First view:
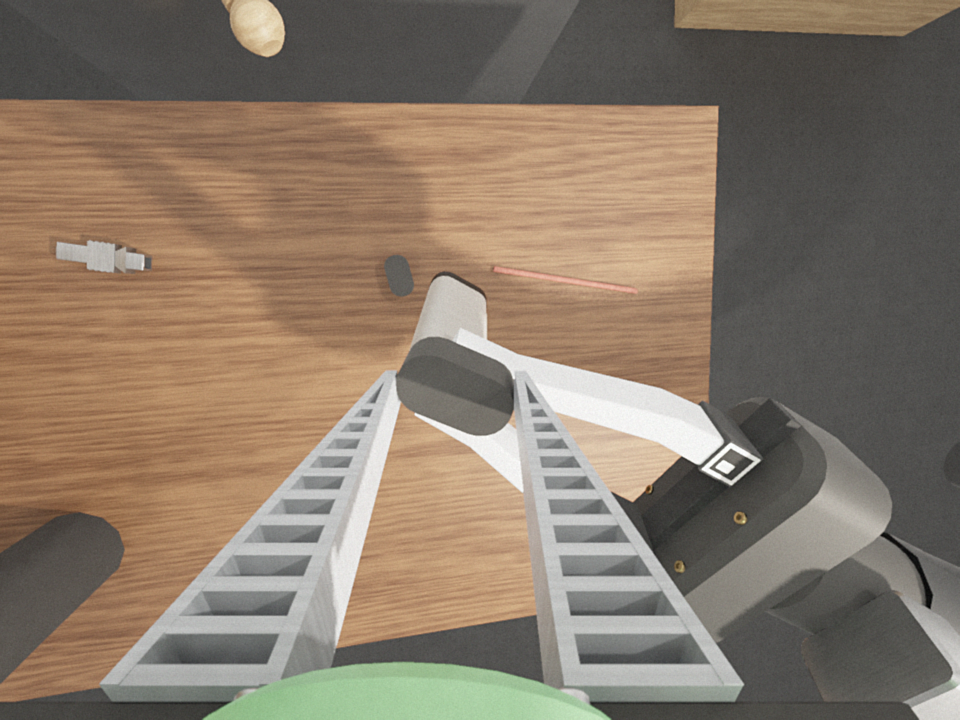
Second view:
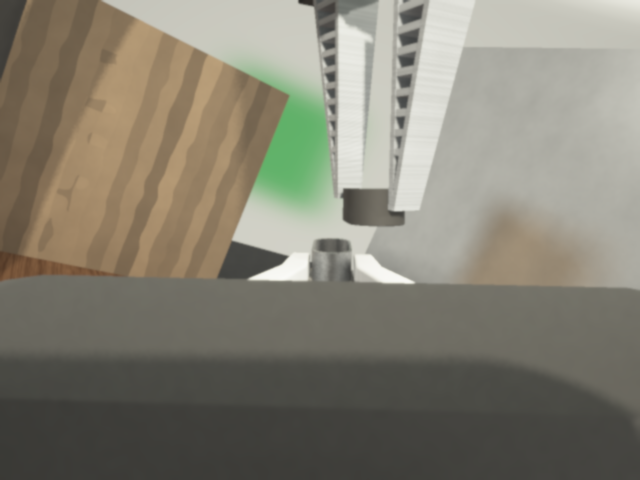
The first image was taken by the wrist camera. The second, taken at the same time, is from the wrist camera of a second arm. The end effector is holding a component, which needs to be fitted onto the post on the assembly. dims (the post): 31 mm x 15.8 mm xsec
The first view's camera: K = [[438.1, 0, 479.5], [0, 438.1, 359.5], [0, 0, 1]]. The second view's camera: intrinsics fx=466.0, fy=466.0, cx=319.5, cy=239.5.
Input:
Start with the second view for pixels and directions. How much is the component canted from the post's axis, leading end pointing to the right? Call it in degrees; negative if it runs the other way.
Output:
1

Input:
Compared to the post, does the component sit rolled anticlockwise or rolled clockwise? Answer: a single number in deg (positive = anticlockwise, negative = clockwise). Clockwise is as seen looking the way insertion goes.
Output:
7

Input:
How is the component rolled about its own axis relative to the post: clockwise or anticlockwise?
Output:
Anticlockwise

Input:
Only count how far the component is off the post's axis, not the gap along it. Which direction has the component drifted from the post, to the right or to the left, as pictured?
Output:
It has drifted to the right.

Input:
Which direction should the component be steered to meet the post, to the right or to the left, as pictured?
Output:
It should be steered to the left.

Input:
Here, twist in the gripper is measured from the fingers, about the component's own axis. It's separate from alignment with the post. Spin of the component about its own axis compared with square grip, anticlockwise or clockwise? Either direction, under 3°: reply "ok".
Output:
Clockwise

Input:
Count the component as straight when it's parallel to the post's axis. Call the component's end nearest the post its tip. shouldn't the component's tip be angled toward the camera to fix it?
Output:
no

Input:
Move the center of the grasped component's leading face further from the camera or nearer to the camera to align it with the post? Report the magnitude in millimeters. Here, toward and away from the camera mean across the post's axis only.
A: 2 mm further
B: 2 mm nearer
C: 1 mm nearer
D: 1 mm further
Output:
B

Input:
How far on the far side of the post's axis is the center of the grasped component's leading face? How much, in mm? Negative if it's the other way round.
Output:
2
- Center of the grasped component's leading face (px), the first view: (459, 375)
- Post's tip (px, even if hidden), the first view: (442, 396)
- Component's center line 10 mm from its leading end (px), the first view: (456, 391)
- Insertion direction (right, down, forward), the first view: [0.01, -0.49, 0.87]
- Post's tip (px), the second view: (331, 245)
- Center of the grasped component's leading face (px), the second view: (372, 222)
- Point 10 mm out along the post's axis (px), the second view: (332, 220)
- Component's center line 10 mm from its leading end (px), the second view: (372, 197)
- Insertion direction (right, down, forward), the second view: [-0.01, 0.98, 0.19]
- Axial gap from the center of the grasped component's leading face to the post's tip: 10 mm
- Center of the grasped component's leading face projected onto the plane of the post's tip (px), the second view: (371, 245)
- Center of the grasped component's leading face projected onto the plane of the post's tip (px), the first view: (461, 361)

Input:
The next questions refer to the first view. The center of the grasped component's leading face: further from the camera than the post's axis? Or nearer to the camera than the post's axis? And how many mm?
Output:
15 mm nearer

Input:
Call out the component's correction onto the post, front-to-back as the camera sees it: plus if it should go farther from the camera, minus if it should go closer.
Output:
+15 mm

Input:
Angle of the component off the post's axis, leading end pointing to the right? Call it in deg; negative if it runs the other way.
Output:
4

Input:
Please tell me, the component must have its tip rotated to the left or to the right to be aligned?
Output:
To the left.
